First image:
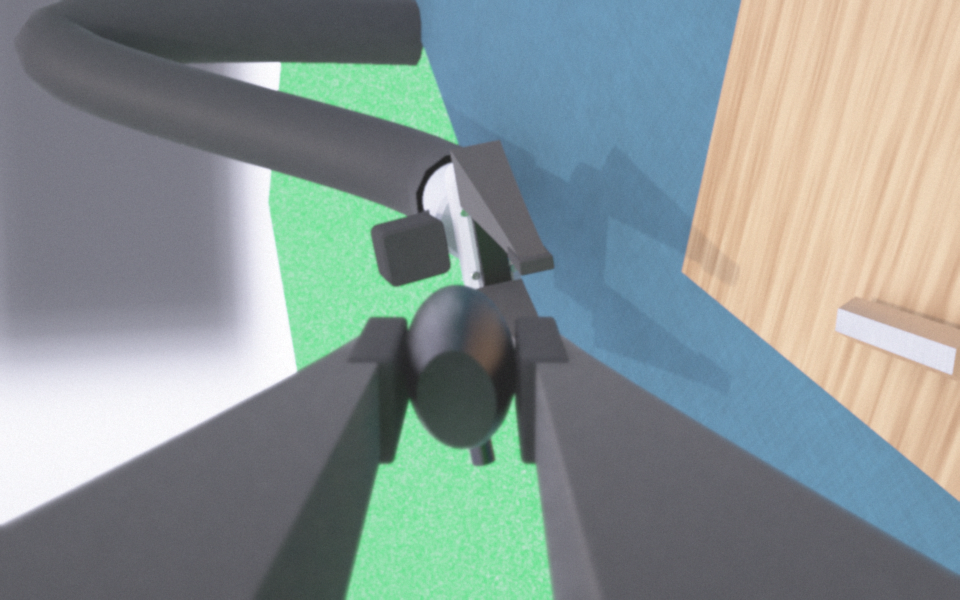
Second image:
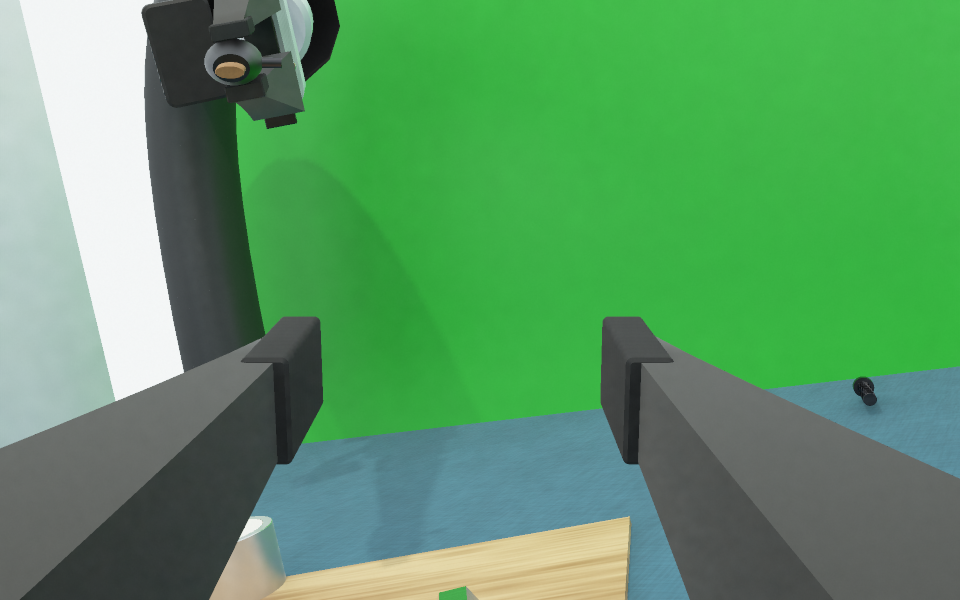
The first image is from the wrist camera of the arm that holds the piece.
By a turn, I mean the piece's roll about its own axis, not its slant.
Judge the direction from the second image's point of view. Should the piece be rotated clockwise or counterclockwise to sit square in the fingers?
Counterclockwise
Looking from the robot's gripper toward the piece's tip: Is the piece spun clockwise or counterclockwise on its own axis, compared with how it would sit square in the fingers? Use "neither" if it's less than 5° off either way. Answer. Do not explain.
Counterclockwise
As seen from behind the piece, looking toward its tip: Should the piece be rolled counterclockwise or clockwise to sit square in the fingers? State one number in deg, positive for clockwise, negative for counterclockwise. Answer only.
+11
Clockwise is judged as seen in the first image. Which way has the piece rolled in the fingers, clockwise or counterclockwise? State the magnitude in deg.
Counterclockwise, 11°
